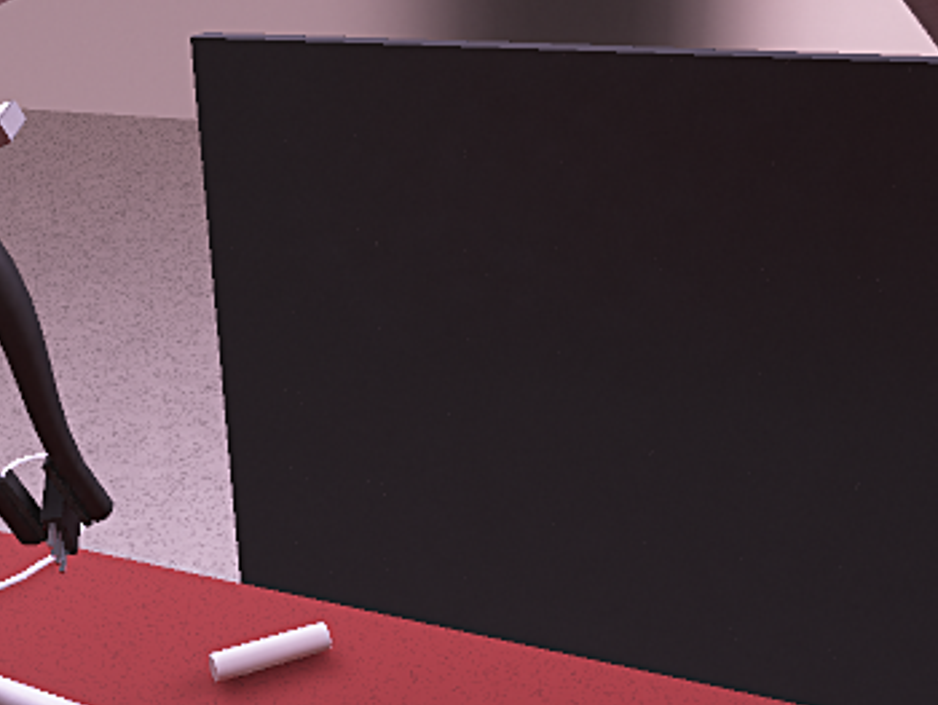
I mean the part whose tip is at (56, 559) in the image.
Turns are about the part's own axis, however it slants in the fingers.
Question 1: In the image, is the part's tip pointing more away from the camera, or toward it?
Toward
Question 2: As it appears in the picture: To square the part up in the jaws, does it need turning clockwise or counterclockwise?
Counterclockwise
